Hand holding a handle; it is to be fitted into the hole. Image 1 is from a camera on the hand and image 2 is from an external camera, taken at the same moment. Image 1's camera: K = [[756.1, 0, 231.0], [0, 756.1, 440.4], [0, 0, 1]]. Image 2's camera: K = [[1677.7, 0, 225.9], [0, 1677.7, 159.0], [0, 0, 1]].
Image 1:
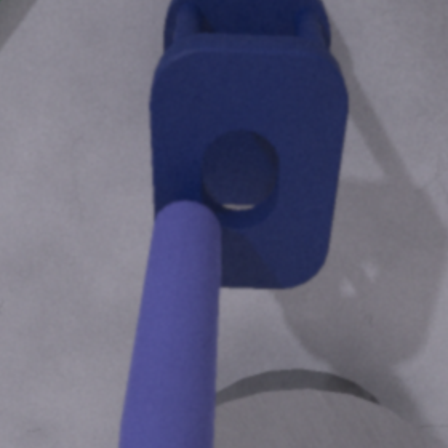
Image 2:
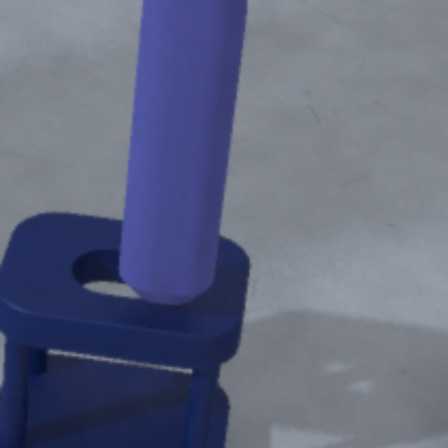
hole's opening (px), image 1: (240, 181)
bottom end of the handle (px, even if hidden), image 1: (188, 233)
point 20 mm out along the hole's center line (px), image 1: (240, 239)
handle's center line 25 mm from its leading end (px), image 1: (180, 311)
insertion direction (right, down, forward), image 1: [0.01, -0.71, 0.70]
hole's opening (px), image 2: (122, 273)
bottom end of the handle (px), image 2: (164, 291)
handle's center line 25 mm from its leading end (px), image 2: (177, 173)
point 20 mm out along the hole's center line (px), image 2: (131, 181)
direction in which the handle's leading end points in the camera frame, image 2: [-0.11, 0.85, 0.52]
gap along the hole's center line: 3.8 mm
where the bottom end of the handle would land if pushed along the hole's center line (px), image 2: (162, 308)
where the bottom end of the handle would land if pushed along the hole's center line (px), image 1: (189, 222)

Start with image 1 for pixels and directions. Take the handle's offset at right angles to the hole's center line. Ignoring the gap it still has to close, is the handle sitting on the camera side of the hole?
No
